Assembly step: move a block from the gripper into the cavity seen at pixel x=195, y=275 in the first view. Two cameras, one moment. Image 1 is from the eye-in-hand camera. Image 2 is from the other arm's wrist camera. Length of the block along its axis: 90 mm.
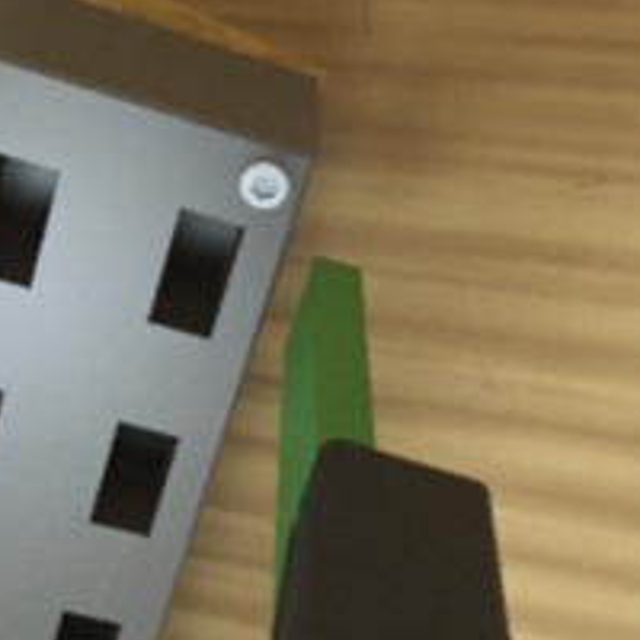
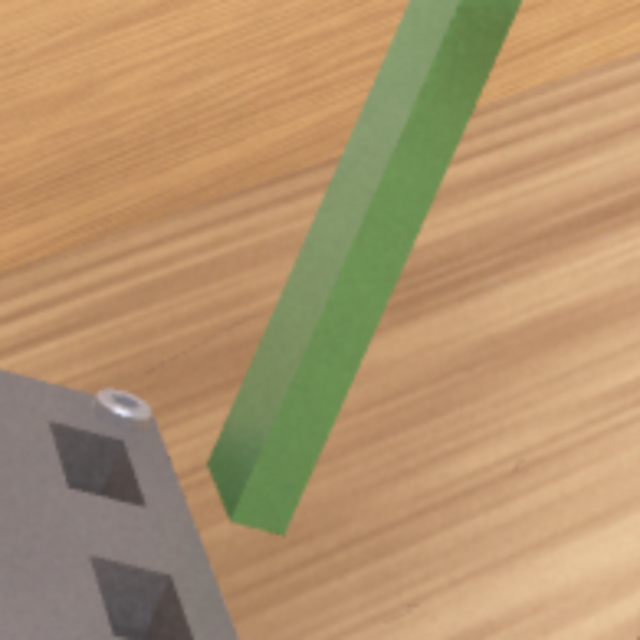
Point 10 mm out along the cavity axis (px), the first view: x=190, y=304
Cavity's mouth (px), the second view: x=96, y=463
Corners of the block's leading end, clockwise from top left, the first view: x=315, y=254, x=361, y=268, x=328, y=362, x=283, y=350
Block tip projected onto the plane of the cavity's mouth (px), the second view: x=244, y=501
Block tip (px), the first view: x=322, y=309
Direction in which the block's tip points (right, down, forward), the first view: [-0.10, -0.43, 0.90]
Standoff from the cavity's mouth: 0.2 mm

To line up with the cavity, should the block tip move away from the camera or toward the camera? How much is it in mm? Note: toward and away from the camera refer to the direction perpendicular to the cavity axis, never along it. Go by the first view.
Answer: Toward, 3.1 mm

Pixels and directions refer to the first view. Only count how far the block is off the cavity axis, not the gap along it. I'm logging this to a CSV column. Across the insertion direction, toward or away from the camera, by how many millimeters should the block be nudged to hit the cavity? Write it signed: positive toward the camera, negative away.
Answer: 3.1
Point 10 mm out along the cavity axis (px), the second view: x=131, y=382
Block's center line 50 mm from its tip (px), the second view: x=423, y=94
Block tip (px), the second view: x=244, y=499

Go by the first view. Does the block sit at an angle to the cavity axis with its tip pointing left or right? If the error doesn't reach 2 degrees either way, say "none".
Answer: none
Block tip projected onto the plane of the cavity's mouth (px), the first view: x=322, y=309
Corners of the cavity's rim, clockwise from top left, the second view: x=47, y=420, x=123, y=440, x=147, y=508, x=68, y=487
